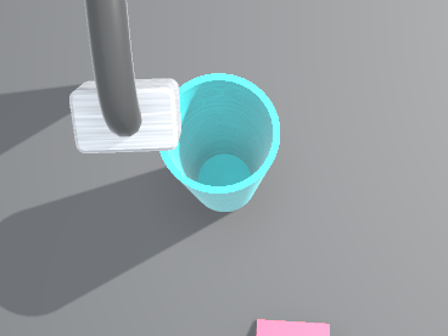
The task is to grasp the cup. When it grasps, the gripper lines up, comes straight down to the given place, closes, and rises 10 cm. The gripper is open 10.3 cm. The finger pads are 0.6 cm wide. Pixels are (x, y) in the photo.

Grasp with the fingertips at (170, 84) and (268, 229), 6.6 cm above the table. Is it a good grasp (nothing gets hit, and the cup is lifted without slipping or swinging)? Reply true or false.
true
